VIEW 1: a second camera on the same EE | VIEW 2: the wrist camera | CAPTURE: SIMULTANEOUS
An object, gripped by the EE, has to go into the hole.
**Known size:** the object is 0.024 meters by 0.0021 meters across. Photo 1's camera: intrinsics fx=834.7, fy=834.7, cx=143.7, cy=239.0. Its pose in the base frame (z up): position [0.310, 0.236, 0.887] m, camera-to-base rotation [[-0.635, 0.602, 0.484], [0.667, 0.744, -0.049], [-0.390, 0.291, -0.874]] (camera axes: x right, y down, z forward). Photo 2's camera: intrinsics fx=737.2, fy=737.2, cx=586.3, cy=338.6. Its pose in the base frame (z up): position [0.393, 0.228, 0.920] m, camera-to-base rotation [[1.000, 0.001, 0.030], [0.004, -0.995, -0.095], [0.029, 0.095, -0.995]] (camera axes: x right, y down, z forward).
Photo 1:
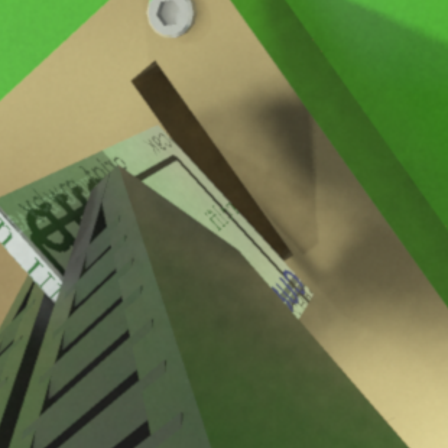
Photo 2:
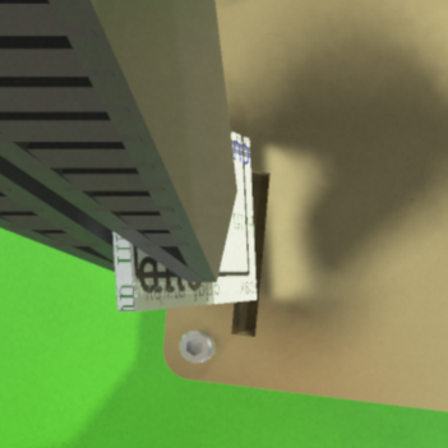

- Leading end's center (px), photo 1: (229, 214)
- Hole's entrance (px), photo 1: (211, 167)
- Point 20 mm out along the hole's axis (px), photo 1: (138, 216)
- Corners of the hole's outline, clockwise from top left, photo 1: (130, 80), (155, 59), (293, 255), (266, 272)
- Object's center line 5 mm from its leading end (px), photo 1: (213, 228)
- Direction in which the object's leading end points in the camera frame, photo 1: [0.39, -0.29, 0.87]
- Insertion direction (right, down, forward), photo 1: [0.39, -0.29, 0.87]
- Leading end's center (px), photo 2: (246, 220)
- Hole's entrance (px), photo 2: (250, 254)
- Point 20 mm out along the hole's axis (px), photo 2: (184, 251)
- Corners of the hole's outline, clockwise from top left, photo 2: (245, 169), (270, 173), (255, 337), (231, 334)
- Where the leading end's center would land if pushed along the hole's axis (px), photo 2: (254, 221)
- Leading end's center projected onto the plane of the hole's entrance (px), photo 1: (237, 207)

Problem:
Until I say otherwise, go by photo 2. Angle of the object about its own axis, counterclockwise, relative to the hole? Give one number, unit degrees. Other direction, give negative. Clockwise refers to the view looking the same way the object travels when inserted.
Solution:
8

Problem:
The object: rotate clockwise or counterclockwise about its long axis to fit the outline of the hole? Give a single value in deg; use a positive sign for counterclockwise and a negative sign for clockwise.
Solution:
-8

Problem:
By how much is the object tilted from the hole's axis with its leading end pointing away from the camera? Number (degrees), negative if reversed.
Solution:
0

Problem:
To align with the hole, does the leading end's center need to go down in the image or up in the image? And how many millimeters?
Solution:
Down, 5.2 mm

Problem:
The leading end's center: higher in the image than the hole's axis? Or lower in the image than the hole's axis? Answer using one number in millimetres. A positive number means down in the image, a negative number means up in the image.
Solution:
-5.2
